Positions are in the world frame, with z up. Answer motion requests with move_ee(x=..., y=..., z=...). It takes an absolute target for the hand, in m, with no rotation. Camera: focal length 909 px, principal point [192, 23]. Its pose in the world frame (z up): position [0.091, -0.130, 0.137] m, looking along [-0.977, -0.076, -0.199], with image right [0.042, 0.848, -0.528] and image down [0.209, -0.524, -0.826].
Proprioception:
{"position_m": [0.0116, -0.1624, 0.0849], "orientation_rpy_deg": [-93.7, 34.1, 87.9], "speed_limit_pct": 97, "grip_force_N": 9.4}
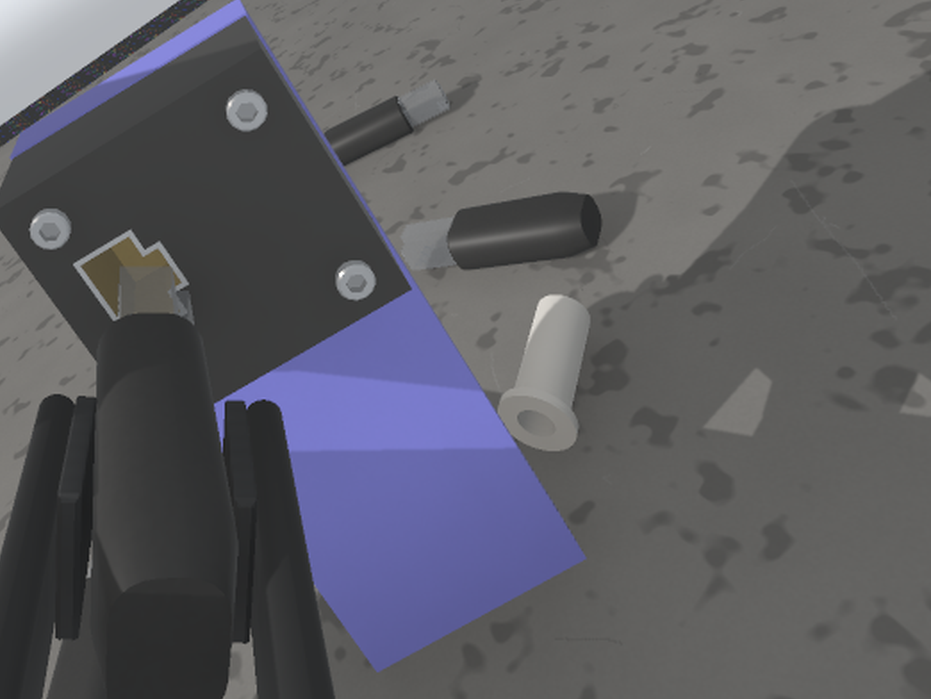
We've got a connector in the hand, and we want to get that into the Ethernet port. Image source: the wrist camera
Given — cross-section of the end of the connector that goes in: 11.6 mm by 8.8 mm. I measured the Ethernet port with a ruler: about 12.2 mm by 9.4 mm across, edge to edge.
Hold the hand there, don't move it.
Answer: move_ee(x=0.0116, y=-0.1624, z=0.0849)
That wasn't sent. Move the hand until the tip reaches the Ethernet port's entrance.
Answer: move_ee(x=0.0112, y=-0.1625, z=0.0880)
